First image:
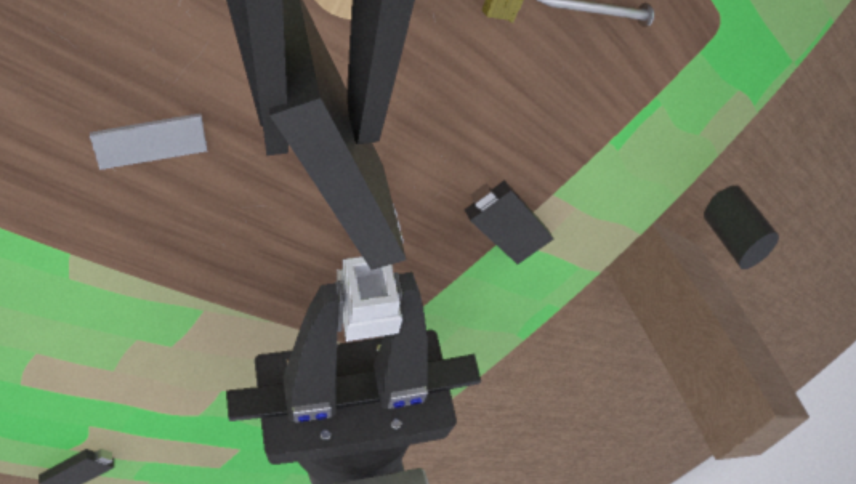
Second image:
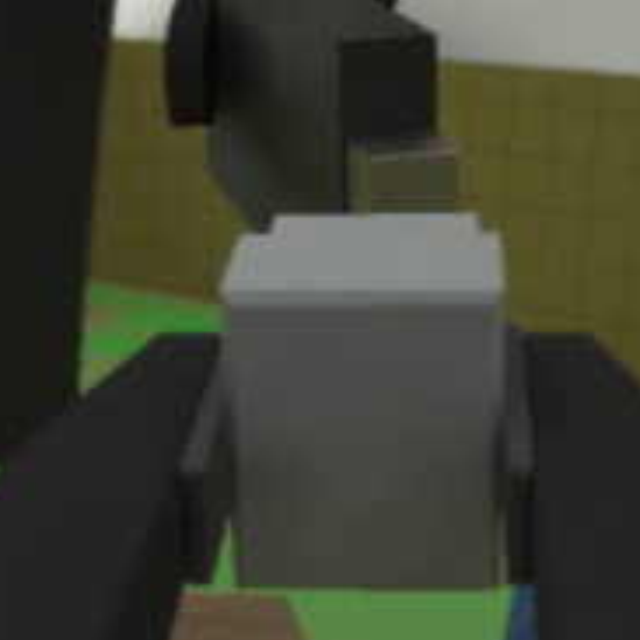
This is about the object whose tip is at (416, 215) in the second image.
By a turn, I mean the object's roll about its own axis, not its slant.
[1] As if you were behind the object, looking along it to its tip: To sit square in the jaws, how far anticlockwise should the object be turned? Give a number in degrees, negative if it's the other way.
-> +0.1
